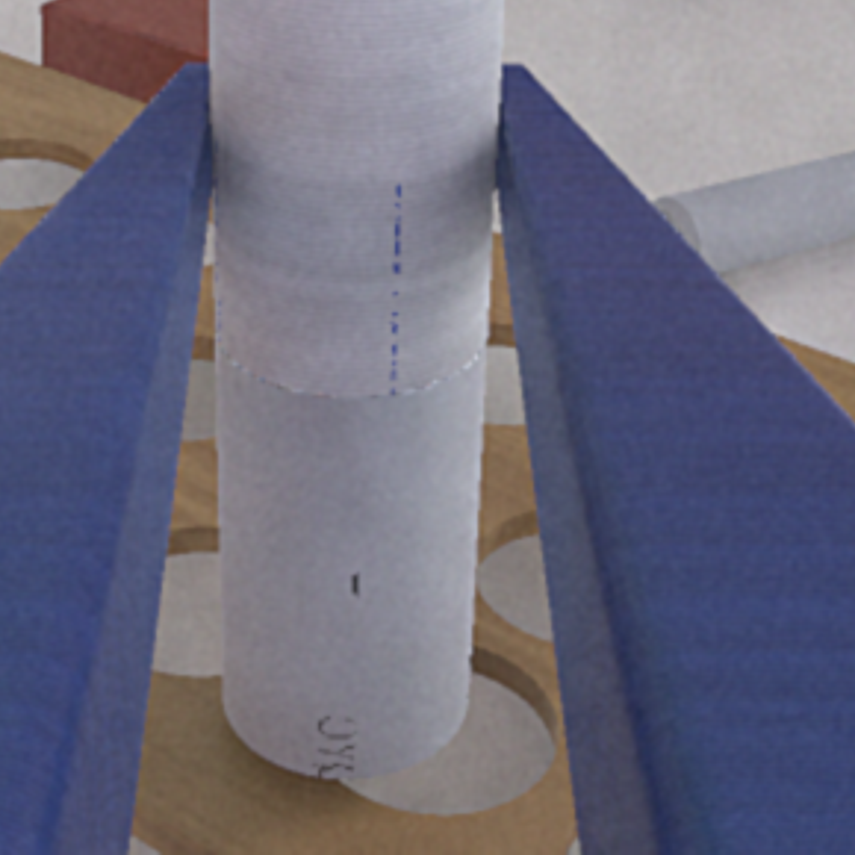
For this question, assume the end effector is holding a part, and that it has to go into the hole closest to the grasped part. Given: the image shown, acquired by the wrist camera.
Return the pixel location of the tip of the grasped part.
(345, 694)
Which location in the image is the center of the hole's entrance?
(432, 720)
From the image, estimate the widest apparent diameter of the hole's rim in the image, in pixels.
253
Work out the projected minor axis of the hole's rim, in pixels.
175
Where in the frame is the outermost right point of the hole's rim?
(558, 730)
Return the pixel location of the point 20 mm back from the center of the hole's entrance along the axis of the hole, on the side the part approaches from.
(450, 500)
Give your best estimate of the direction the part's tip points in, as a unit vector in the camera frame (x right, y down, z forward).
[-0.01, 0.91, 0.42]
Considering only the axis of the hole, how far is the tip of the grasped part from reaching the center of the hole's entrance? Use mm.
2.0 mm
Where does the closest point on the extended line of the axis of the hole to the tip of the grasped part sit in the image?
(434, 699)
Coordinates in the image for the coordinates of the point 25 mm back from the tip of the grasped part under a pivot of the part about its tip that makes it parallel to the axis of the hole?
(360, 410)
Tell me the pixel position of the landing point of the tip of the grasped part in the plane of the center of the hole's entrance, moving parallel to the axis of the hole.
(344, 714)
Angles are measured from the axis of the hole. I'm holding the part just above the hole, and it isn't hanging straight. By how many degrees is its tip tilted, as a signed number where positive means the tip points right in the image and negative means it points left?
2°
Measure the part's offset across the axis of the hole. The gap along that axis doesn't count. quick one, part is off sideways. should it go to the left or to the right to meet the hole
to the right
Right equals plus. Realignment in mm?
6.6 mm
